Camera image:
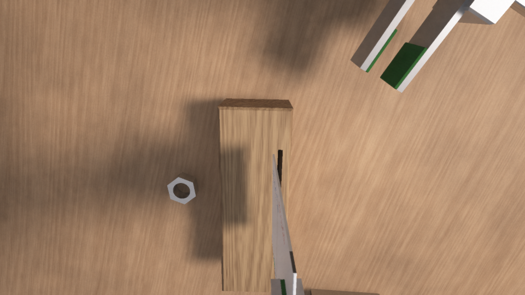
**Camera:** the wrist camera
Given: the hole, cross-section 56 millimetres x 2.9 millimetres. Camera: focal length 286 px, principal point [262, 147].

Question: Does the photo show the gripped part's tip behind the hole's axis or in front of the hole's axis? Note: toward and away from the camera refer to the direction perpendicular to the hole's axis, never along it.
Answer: In front
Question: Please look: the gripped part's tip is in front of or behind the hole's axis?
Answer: In front
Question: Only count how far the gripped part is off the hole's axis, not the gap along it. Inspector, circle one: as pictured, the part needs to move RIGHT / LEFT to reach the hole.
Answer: Right
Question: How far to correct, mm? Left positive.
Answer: -3.6 mm
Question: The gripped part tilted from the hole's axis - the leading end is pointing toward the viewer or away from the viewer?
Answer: Toward
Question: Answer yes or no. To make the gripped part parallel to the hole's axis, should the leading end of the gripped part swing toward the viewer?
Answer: No
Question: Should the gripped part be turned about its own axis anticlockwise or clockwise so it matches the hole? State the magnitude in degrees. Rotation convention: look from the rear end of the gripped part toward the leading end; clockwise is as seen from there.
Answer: 1° clockwise
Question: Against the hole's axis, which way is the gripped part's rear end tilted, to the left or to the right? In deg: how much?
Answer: 2° right
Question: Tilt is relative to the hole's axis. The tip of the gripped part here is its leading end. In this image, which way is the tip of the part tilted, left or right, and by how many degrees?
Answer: Left, 2 degrees
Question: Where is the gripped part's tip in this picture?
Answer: [273, 198]
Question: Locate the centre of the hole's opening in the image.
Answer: [278, 192]
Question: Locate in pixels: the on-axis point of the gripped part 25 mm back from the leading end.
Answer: [276, 224]
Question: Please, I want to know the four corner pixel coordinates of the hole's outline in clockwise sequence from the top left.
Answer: [277, 149], [282, 149], [279, 231], [274, 231]
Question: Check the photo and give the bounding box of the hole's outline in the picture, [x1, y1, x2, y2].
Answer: [274, 149, 282, 231]
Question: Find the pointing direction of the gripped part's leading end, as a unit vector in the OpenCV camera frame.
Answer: [-0.02, -0.32, 0.95]
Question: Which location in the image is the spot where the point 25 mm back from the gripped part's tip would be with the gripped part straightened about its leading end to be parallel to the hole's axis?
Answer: [274, 223]
